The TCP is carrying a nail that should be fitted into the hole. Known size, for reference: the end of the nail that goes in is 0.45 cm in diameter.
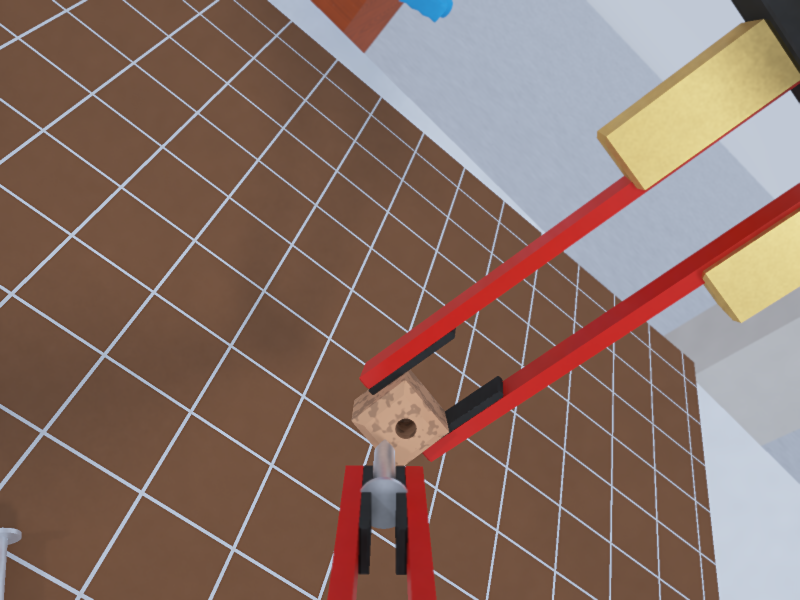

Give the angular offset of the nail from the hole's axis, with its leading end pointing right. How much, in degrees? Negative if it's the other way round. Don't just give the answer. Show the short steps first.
Leading end at (384, 440)
20 mm back along its center line: (384, 480)
If it were straight, that would be at (384, 480)
The difference has a component of 0.0 px left
At about 5.07 px/mm, that's 0.0 / 5.07 = 0.0 mm
Its tail end leans asin(0.0 / 20) = 0° that way
Answer: 0
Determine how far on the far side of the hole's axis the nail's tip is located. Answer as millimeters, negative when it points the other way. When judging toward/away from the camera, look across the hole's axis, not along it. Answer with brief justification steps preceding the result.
Leading end at (384, 440), hole at (405, 428)
Gap along the axis ≈ 0.1 mm
Pushed straight in, it lands at (384, 440)
Its miss has a component of 11.2 px away from the camera
Scale that way ≈ 4.21 px/mm
Offset = 11.2 / 4.21 = 2.7 mm
Answer: 2.7
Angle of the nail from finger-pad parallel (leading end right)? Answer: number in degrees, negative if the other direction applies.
0
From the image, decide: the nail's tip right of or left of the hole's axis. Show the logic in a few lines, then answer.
Leading end at (384, 440), hole at (405, 428)
Gap along the axis ≈ 0.1 mm
Pushed straight in, it lands at (384, 440)
Its miss has a component of 21.3 px left
Scale that way ≈ 4.47 px/mm
Offset = 21.3 / 4.47 = 4.8 mm
Answer: left
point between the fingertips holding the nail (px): (384, 485)
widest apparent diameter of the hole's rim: 22 px
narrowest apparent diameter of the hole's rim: 20 px
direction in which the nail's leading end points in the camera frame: [-0.01, -0.20, 0.98]
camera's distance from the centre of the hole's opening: 16.7 cm
